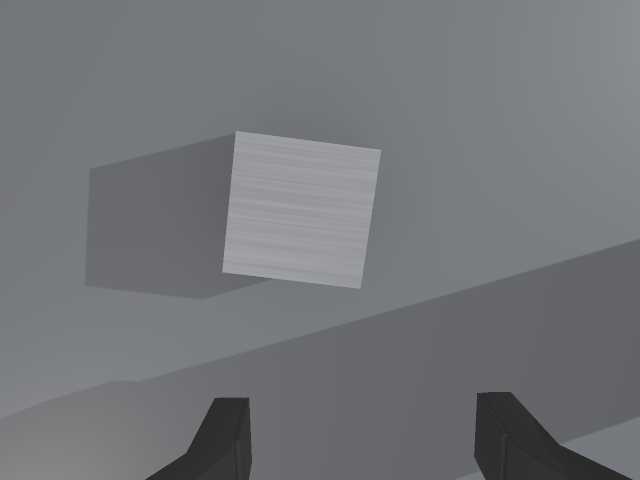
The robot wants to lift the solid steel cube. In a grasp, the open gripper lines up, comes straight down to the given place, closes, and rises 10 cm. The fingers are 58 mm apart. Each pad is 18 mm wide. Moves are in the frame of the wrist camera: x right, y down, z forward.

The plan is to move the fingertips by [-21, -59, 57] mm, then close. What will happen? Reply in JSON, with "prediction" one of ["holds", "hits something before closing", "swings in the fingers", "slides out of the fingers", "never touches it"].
{"prediction": "holds"}

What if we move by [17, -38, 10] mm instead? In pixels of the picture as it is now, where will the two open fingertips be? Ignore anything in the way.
[317, 279] and [527, 276]

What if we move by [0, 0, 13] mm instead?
[256, 414] and [462, 410]

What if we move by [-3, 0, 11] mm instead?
[245, 415] and [453, 411]

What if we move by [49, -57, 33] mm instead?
[418, 215] and [599, 212]

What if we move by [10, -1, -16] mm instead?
[285, 447] and [537, 441]

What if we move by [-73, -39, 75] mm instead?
[88, 266] and [235, 263]

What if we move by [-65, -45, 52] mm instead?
[83, 252] and [249, 249]
